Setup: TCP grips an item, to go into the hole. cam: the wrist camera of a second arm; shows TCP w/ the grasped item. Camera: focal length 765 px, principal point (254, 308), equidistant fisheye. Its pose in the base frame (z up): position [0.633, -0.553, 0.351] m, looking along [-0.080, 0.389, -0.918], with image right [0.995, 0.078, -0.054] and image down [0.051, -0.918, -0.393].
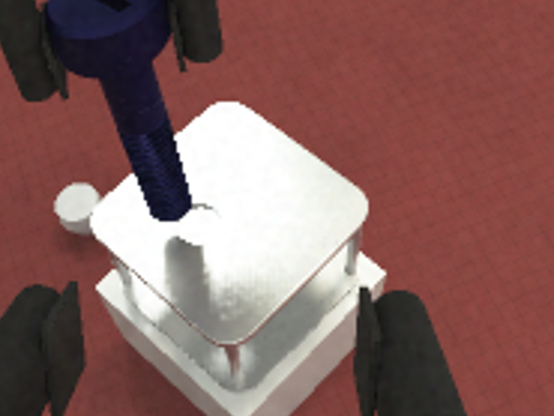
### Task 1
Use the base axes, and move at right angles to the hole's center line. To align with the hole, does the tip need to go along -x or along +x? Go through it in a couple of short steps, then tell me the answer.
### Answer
Move right ≈ 7.8 mm, along [0.94, 0.34, 0.00]
Move farther from the camera ≈ -0.9 mm, along [-0.34, 0.94, 0.00]
x: 7.8 × 0.94 + -0.9 × -0.34 = 7.6 mm
Final answer: +x

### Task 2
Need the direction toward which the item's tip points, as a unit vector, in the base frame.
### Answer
[0.06, -0.08, -0.99]

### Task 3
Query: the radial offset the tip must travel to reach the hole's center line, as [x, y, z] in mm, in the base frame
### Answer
[7.7, 1.8, 0.0]

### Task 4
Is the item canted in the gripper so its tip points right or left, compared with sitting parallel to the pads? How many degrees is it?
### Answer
2 degrees right

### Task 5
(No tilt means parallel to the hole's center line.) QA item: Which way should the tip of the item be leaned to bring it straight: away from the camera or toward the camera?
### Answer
The tip should be leaned 6° away from the camera.

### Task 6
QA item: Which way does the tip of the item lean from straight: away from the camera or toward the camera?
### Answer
The tip leans 6° toward the camera.

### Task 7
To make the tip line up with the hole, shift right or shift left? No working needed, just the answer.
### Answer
Right

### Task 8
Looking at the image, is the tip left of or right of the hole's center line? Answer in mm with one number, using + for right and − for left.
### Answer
-7.8
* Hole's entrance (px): (198, 222)
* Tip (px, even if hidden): (170, 205)
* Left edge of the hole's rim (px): (176, 228)
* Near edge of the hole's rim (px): (204, 242)
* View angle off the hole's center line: 30 degrees
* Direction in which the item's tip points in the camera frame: [0.11, 0.47, 0.88]
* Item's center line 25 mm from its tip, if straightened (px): (158, 163)
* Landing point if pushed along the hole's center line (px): (177, 226)
